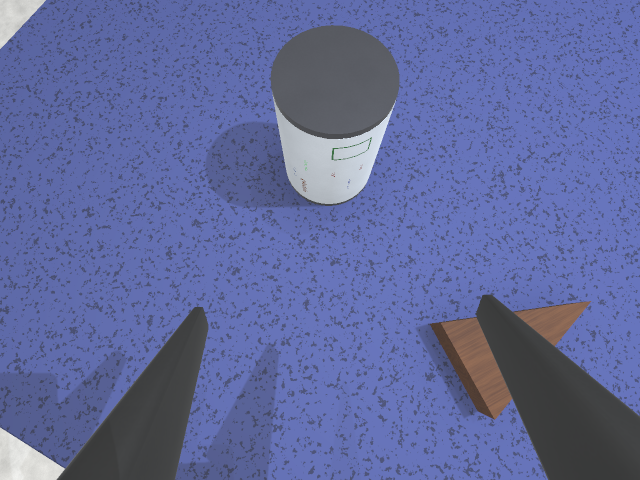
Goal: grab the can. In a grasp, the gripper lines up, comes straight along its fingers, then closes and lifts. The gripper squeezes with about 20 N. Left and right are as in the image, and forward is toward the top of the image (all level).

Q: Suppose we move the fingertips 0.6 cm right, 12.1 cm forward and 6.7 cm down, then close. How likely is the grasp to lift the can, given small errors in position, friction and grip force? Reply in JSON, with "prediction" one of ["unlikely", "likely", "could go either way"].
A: {"prediction": "likely"}

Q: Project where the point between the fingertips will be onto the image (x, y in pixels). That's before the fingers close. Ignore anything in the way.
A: (341, 119)

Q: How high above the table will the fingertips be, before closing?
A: 8.8 cm

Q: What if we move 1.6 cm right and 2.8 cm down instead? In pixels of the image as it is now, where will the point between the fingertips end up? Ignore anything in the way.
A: (376, 314)

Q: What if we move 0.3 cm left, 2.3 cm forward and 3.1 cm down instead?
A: (329, 261)

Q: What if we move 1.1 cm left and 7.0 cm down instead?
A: (313, 317)
